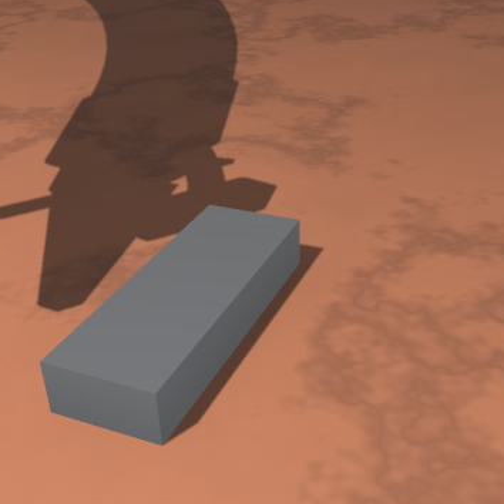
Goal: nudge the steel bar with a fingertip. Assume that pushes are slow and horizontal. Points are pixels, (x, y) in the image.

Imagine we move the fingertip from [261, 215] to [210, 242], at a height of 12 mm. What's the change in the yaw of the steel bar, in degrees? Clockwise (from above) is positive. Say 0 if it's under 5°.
-8

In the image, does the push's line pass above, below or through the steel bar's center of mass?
Above it

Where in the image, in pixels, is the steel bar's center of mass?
[190, 304]
